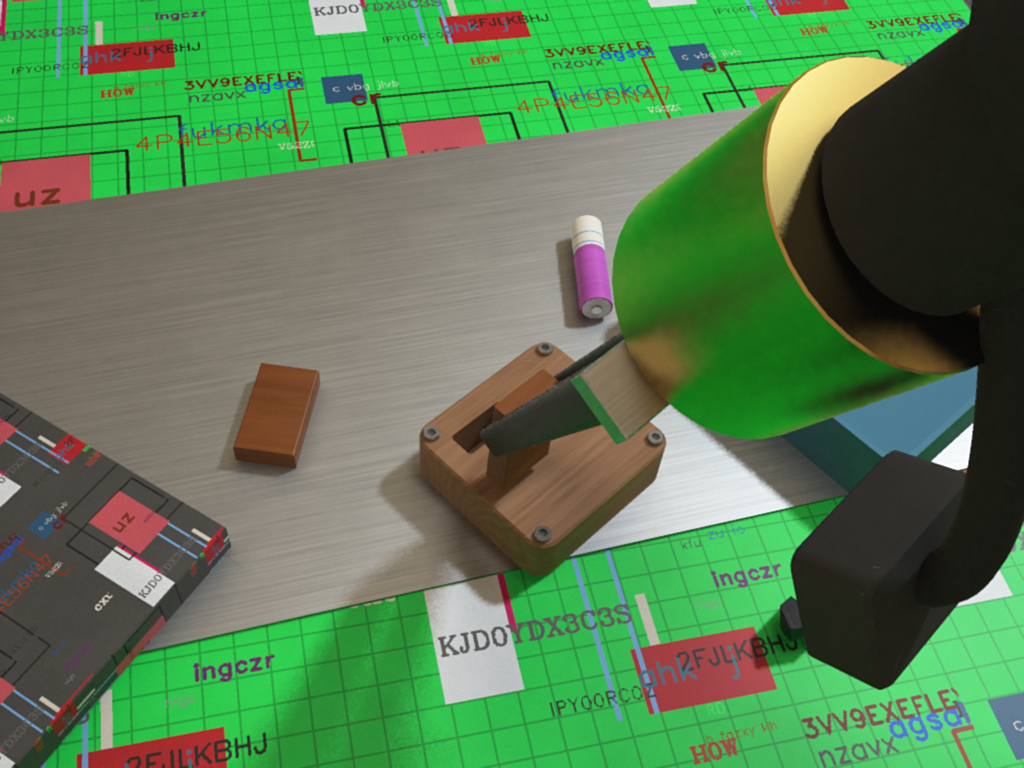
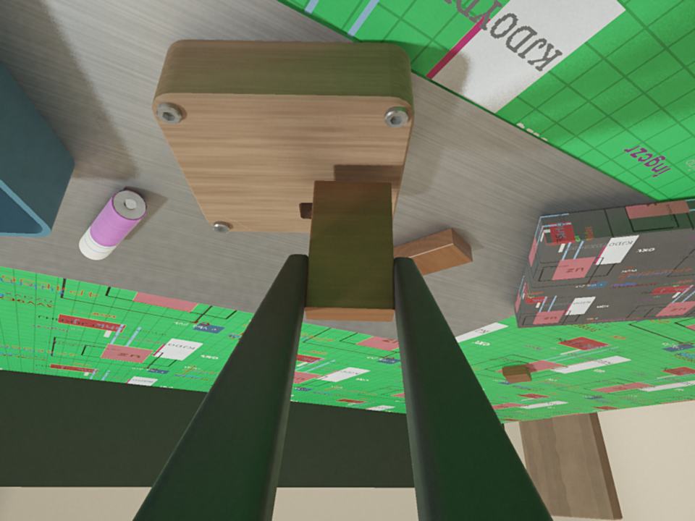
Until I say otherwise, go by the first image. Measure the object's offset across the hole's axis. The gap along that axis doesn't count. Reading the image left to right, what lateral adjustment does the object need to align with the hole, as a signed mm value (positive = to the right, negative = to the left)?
-13.3 mm

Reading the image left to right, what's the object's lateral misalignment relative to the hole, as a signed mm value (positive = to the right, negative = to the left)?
+13.3 mm

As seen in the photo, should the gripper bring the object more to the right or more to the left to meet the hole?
It should bring it more to the left.

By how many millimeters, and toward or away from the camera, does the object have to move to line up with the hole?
19.8 mm away from the camera.
